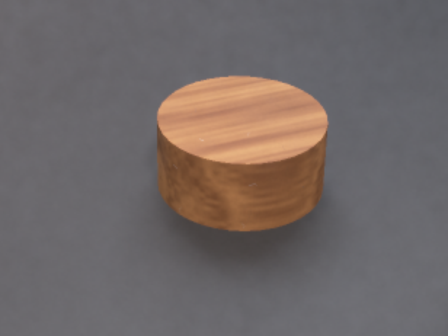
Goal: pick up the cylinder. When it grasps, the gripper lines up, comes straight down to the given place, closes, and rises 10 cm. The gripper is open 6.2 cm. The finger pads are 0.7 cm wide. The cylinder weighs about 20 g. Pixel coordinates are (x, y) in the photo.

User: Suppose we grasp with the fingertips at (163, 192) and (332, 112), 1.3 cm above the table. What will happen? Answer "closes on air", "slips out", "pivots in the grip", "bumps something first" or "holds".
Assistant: holds
